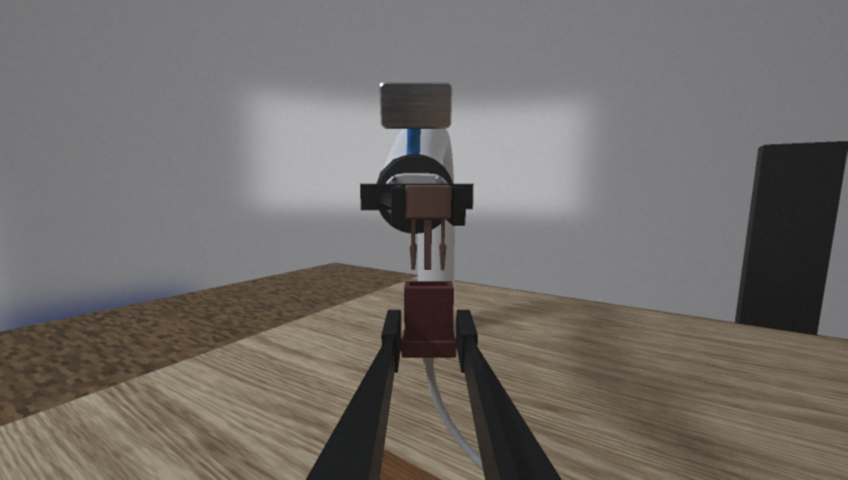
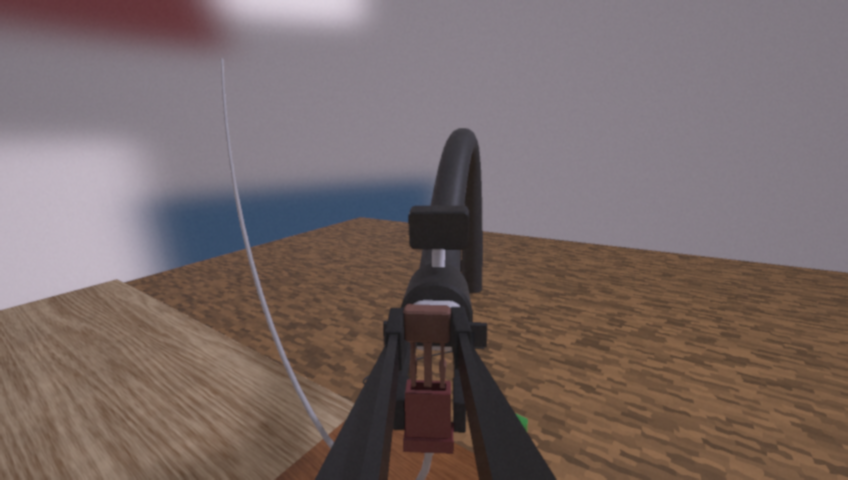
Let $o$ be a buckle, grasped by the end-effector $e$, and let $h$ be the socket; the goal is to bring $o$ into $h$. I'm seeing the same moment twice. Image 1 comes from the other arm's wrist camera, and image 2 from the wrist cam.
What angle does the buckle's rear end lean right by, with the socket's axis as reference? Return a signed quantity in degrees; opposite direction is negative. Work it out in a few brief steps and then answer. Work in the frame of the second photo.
Leading end at [428, 383]
30 mm back along its center line: [427, 329]
If it were straight, that would be at [427, 328]
The difference has a component of 0.2 px left
At about 2.09 px/mm, that's 0.2 / 2.09 = 0.1 mm
Its rear end leans asin(0.1 / 30) = 0° that way
Final answer: 0
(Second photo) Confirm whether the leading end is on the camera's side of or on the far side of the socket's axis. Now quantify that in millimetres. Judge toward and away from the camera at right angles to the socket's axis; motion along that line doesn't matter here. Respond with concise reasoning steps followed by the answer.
The second photo: leading end at [428, 383], socket at [428, 386]
The first photo: leading end at [427, 268], socket at [428, 284]
Let g be the gap along the axis, d the offset away from the second photo's camera, and s the offset to the right in the second photo
s ≈ 0.0 mm
In the second photo it looks 1.4 mm out along the axis: 0.81 g + 0.59 d = 1.4
In the first photo it looks 7.5 mm out along the axis: 0.95 g - 0.3 d - 0.02 s = 7.5
Solving: g = 6.0 mm, d = -5.9 mm
Final answer: 5.9 mm to the camera's side
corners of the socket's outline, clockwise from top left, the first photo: [409, 281], [447, 281], [448, 286], [409, 286]
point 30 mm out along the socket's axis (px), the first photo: [428, 222]
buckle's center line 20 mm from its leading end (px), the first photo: [428, 228]
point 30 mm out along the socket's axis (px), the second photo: [427, 333]
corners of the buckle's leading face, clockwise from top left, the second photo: [412, 378], [444, 380], [444, 388], [411, 386]
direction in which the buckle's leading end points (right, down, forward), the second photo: [0.02, 0.97, 0.25]
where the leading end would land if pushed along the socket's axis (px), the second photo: [428, 393]
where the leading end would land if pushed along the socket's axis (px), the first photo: [427, 280]
